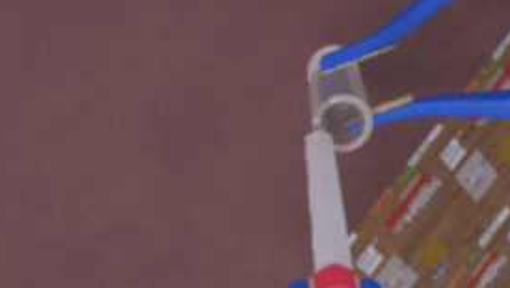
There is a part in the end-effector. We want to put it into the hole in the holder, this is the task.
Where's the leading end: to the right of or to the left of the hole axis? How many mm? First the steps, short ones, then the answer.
Leading end at x=316, y=122, hole at x=342, y=124
Gap along the axis ≈ 2.1 mm
Pushed straight in, it lands at x=316, y=120
Its miss has a component of 25.7 px left
Scale that way ≈ 2.7 px/mm
Offset = 25.7 / 2.7 = 9.5 mm
Final answer: 9.5 mm left
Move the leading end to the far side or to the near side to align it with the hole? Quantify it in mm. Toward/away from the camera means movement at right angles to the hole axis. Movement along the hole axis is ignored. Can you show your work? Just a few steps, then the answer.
Leading end at x=316, y=122, hole at x=342, y=124
Gap along the axis ≈ 2.1 mm
Pushed straight in, it lands at x=316, y=120
Its miss has a component of 8.0 px to the near side
Scale that way ≈ 2.54 px/mm
Offset = 8.0 / 2.54 = 3.1 mm
Final answer: 3.1 mm to the far side
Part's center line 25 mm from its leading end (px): x=319, y=151
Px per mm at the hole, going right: 2.7
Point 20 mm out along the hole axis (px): x=346, y=146
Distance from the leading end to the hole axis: 10.0 mm
